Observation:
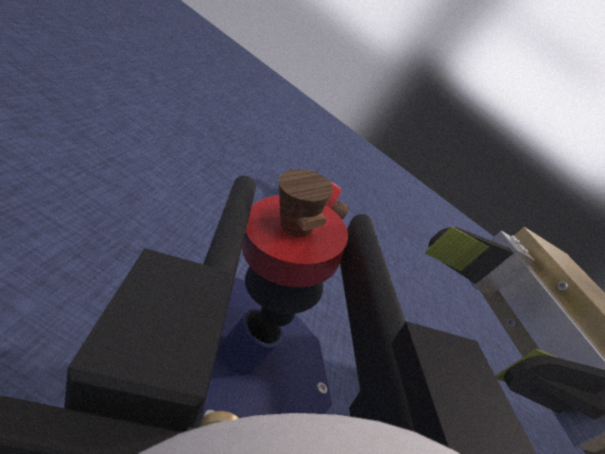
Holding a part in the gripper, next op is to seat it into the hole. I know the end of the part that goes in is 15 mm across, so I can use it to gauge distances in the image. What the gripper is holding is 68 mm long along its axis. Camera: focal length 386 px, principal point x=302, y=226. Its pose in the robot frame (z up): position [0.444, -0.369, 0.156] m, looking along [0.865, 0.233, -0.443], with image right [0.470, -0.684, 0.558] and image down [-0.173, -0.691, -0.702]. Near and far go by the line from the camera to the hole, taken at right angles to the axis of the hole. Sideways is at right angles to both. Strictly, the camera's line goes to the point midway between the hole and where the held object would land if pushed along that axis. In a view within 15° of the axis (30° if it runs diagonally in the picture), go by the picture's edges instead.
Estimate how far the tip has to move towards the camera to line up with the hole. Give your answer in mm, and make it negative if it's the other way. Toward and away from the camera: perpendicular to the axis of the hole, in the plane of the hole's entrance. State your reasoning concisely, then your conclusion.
Tip at x=277, y=312, hole at x=263, y=326
Gap along the axis ≈ 8.8 mm
Pushed straight in, it lands at x=267, y=324
Its miss has a component of 4.0 px further from the camera
Scale that way ≈ 1.51 px/mm
Offset = 4.0 / 1.51 = 2.6 mm
Answer: 2.6
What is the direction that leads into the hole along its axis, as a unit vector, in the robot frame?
[0.00, 0.00, -1.00]
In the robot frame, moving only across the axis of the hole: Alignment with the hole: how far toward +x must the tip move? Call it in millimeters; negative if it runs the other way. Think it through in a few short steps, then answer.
Move to the right ≈ -0.6 mm, along [0.16, -0.99, 0.00]
Move further from the camera ≈ -2.7 mm, along [0.99, 0.16, 0.00]
x: -0.6 × 0.16 + -2.7 × 0.99 = -2.8 mm
Answer: -2.8
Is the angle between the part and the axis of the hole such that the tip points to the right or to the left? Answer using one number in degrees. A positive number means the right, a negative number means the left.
18
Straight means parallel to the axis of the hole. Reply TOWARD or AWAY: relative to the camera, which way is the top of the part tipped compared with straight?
TOWARD
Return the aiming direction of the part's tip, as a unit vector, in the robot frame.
[0.33, -0.26, -0.91]
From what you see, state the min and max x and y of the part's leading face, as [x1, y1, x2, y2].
[261, 300, 293, 326]
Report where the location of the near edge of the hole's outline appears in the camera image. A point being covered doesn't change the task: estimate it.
x=255, y=336
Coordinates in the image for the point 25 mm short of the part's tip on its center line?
x=286, y=274
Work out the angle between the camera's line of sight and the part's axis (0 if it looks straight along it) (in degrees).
38
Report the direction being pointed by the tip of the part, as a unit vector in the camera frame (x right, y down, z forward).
[-0.17, 0.76, 0.63]
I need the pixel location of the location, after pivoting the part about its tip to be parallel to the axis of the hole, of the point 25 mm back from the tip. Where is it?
x=310, y=276
